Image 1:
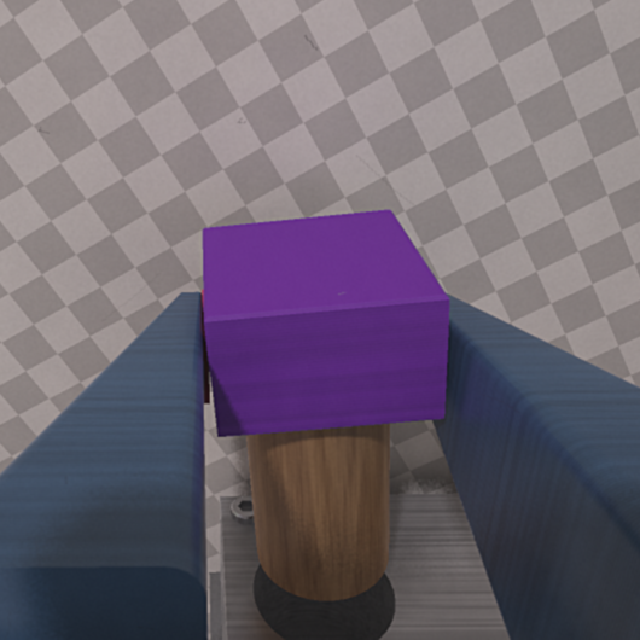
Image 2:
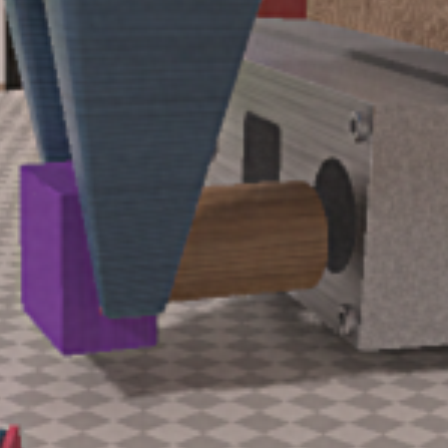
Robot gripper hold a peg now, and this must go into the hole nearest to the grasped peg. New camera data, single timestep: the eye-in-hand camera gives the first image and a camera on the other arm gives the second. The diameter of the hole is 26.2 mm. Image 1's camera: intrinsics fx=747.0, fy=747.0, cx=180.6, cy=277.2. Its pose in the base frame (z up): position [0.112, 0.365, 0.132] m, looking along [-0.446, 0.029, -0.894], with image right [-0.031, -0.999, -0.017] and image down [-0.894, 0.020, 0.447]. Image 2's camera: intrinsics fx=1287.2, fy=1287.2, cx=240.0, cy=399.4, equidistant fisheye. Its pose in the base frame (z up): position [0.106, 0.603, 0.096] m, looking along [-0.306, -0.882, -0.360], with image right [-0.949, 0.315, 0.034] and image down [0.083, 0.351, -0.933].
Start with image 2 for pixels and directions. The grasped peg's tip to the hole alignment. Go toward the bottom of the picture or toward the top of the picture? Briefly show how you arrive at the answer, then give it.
Tip at [303, 234], hole at [332, 215]
Gap along the axis ≈ 6.8 mm
Pushed straight in, it lands at [331, 233]
Its miss has a component of 18.2 px toward the bottom of the picture
Scale that way ≈ 4.46 px/mm
Offset = 18.2 / 4.46 = 4.1 mm
Answer: Up
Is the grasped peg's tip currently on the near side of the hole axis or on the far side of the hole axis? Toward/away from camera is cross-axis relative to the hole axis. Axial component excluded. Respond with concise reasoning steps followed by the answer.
Image 2: tip at [303, 234], hole at [332, 215]
Image 1: tip at [322, 547], hole at [323, 591]
Let g be the gap along the axis, d the offset away from image 2's camera, and s the offset downward in image 2
s ≈ 4.1 mm
In image 2 it looks 6.7 mm out along the axis: 0.92 g + 0.38 d = 6.7
In image 1 it looks -0.9 mm across the axis (right is positive): 0.9 d - 0.44 s = -0.9
Solving: g = 6.9 mm, d = 1.0 mm
Answer: Far side
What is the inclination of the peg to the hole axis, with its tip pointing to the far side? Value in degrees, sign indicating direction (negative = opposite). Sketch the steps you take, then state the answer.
If it were straight, the peg would be seen about 69° from end-on
It's seen about 64° from end-on
Its tail end leans 69 - 64 = 5° to the near side, so its tip points to the far side
Answer: 5
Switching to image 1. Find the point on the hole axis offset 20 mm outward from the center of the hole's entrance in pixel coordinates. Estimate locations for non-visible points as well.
[329, 510]
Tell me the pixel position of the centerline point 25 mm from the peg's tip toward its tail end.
[317, 441]
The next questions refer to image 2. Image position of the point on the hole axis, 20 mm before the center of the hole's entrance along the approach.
[248, 218]
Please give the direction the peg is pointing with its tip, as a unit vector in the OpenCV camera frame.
[0.92, -0.12, 0.38]
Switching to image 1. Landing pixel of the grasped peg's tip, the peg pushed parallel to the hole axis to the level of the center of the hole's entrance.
[320, 573]
